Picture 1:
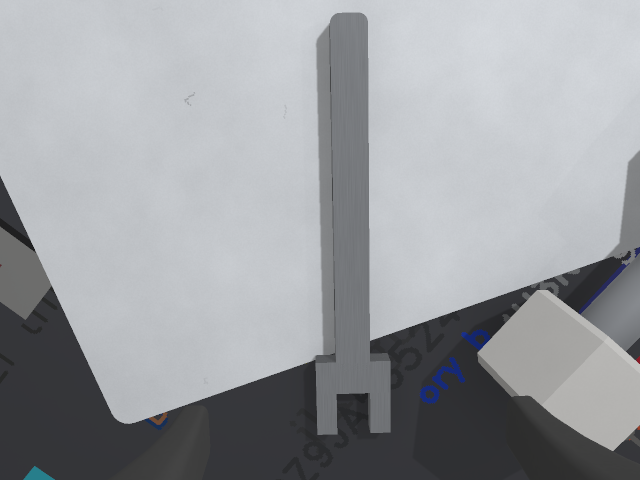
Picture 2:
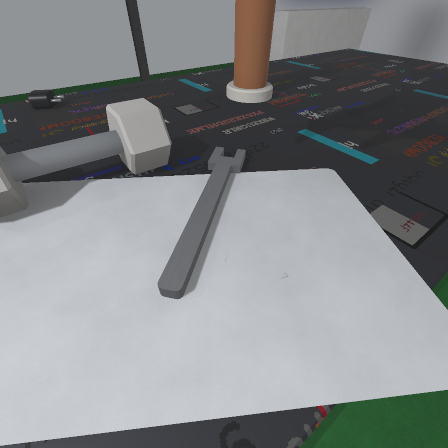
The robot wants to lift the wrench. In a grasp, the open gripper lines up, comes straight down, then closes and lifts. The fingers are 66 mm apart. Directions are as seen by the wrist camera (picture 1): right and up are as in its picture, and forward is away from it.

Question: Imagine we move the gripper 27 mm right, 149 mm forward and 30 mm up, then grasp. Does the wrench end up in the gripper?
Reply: Yes.
